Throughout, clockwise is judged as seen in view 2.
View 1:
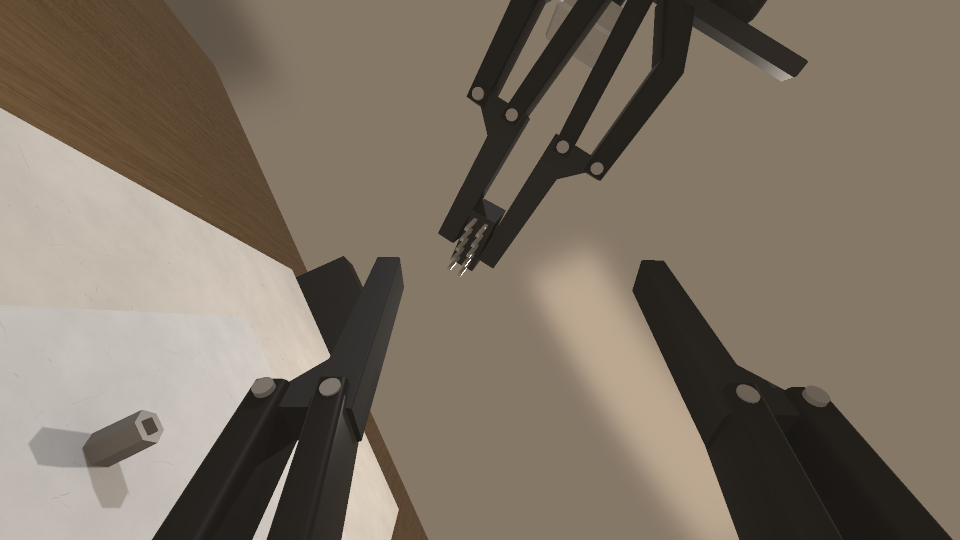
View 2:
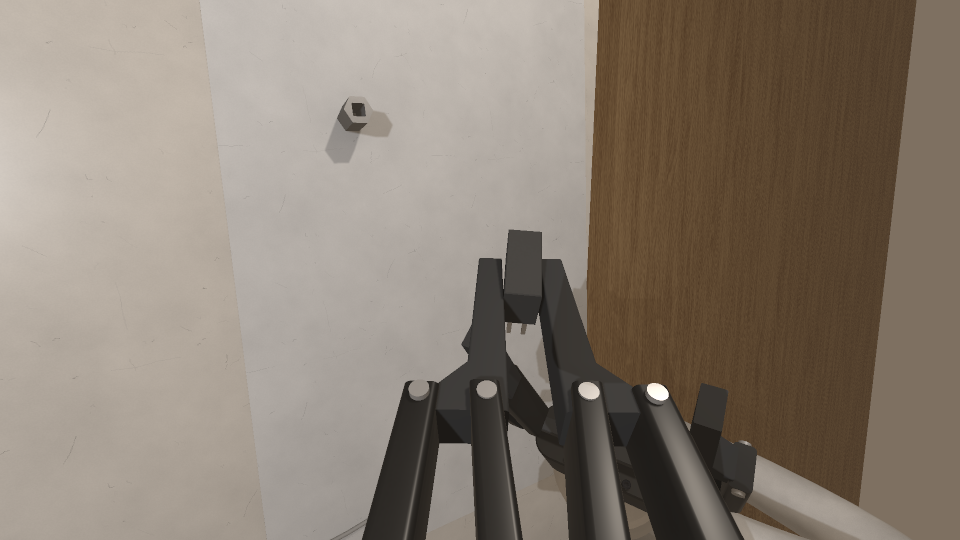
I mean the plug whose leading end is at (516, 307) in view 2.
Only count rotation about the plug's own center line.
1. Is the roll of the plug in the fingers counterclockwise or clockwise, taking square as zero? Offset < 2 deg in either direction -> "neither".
clockwise
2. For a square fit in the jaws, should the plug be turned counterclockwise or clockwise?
counterclockwise
